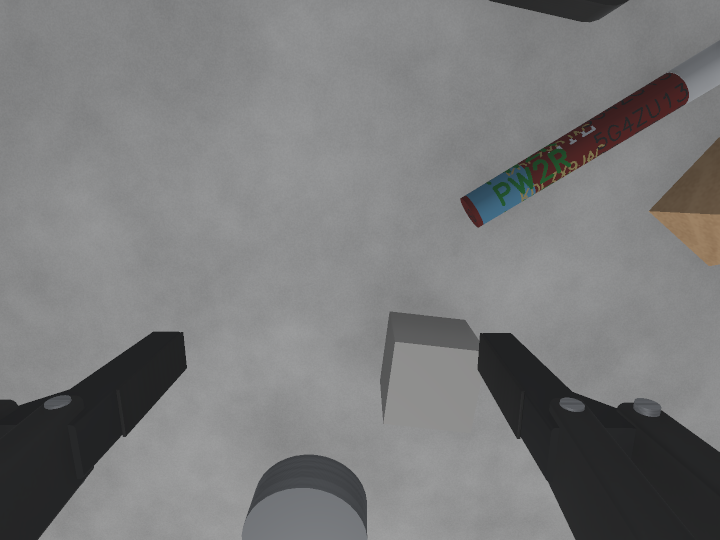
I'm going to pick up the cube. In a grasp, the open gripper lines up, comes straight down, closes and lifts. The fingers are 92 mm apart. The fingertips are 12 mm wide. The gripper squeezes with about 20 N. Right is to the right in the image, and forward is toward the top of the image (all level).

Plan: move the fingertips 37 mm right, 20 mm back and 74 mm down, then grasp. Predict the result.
It's held firmly, and lifts cleanly.
